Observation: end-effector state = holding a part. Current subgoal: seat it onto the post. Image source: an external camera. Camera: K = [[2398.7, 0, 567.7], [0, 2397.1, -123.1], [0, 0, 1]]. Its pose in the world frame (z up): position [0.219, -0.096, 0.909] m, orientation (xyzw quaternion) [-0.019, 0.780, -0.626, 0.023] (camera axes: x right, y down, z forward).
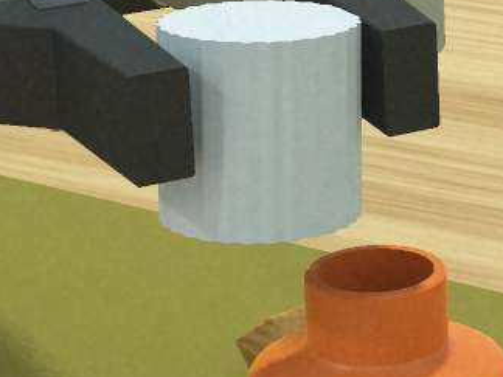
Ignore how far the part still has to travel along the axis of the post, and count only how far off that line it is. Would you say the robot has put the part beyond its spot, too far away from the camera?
No
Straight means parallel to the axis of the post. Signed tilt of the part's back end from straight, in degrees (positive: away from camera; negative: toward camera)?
+3.8°
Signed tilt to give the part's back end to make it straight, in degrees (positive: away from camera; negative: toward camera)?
-3.8°
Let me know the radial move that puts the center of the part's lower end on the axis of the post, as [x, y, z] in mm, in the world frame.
[-13.3, -8.9, 0.0]
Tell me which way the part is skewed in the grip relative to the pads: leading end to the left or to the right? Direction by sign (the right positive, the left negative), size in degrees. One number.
-4.3
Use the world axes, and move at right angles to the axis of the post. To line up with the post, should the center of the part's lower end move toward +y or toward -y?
-y
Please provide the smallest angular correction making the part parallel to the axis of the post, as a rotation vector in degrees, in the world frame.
[-4, 1, 0]
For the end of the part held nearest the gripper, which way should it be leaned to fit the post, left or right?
left
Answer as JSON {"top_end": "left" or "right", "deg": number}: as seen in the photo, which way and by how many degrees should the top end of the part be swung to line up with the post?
{"top_end": "left", "deg": 1.7}
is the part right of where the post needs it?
no
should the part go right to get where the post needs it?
yes
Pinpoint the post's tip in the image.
[375, 269]
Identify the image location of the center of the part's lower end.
[260, 214]
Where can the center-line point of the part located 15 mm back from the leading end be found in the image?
[259, 100]
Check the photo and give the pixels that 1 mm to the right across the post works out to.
7.5
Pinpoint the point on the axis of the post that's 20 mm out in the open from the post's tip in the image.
[371, 126]
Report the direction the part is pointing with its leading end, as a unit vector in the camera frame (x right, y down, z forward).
[-0.01, 0.99, 0.15]
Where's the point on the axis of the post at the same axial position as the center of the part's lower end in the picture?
[373, 191]
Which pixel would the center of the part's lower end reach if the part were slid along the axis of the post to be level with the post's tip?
[264, 294]
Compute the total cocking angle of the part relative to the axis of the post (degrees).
4.2
